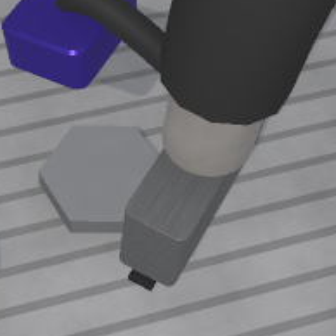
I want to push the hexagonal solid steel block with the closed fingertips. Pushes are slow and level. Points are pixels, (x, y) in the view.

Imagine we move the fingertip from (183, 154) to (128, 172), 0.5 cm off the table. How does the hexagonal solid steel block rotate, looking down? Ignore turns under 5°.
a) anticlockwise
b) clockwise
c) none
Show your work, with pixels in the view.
In the view, it goes mostly left.
The center of mass is at (103, 178).
The push's line passes through the center of mass.
Pushing left, through the center of mass, slides it with almost no turn.
Answer: c
